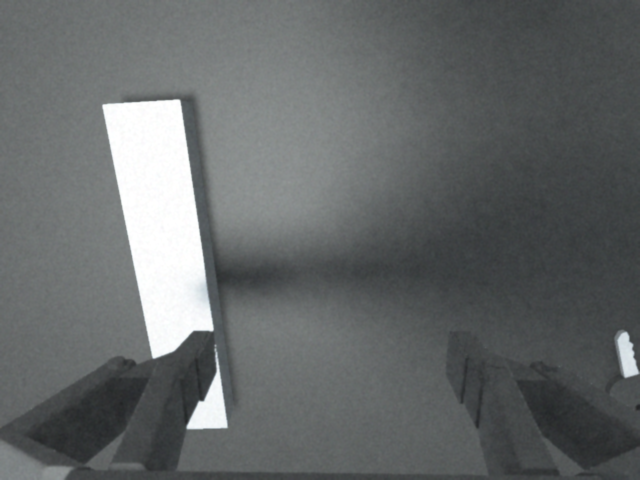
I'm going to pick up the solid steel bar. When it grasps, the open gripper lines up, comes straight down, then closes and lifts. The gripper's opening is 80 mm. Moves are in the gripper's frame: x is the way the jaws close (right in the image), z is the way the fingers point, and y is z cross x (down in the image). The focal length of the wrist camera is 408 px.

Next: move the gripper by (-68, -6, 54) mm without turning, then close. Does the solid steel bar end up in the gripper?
Yes
